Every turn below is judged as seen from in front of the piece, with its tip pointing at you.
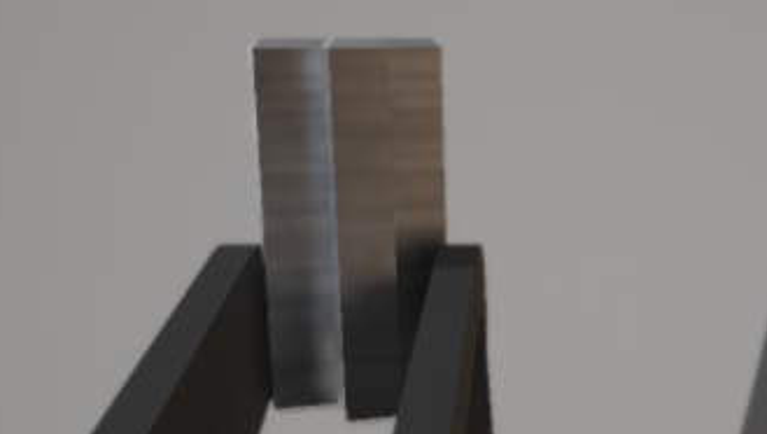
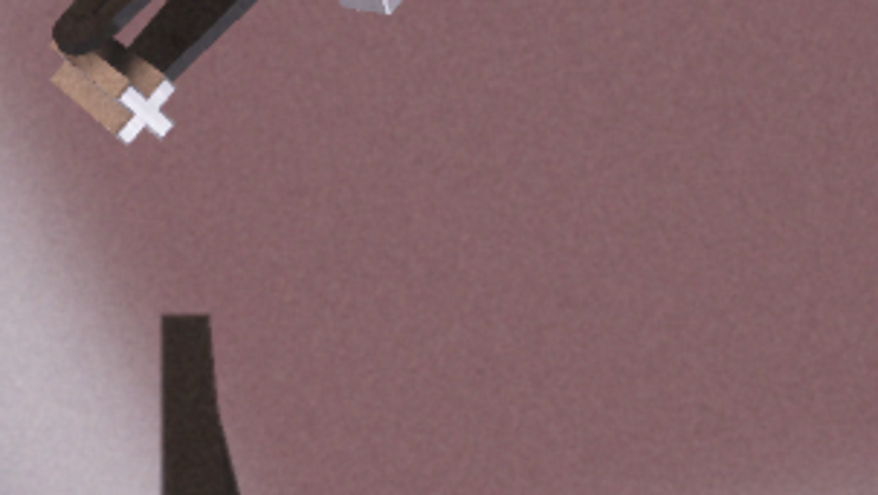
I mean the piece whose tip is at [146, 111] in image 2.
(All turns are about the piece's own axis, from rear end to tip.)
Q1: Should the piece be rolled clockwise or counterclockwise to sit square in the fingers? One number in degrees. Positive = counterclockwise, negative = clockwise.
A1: -18.4

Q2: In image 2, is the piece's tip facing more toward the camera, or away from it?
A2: toward

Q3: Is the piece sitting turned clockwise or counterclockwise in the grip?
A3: counterclockwise
